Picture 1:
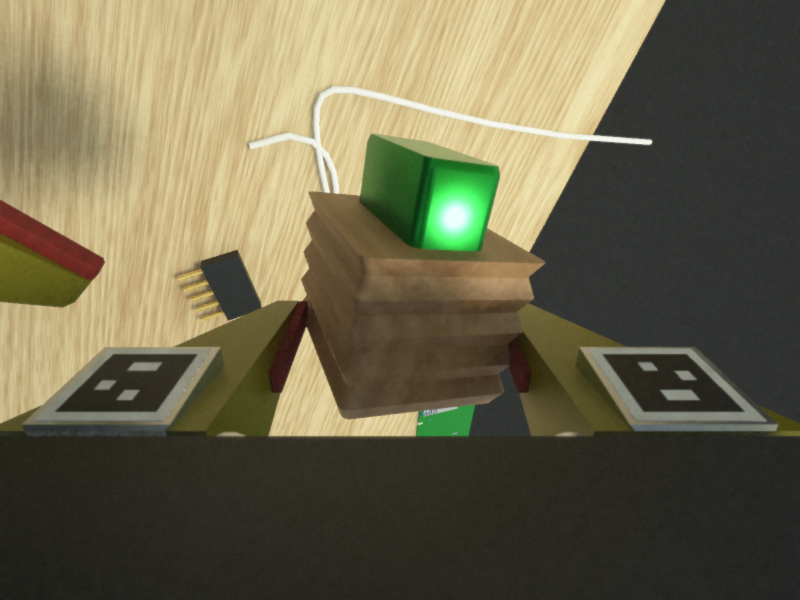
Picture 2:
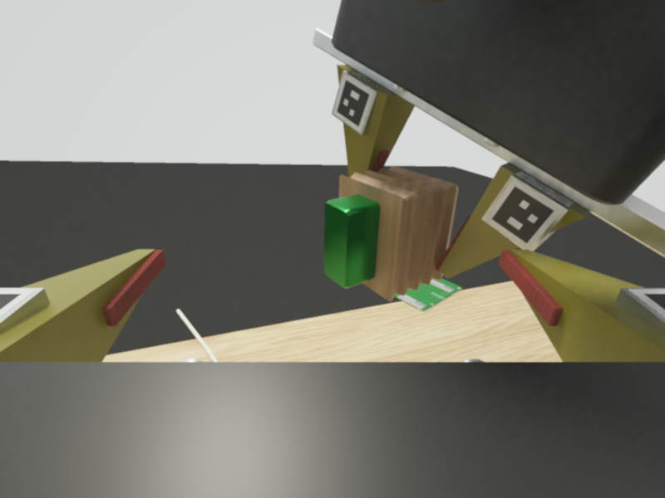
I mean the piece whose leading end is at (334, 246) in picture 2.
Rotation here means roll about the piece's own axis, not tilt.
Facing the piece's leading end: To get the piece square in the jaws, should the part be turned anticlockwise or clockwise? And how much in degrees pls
Clockwise, 21.5 degrees
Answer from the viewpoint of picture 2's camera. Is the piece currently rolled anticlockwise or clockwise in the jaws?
Anticlockwise
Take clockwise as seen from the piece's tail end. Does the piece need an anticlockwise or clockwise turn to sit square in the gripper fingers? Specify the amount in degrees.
Anticlockwise, 21.5 degrees
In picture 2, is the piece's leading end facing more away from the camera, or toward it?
Toward
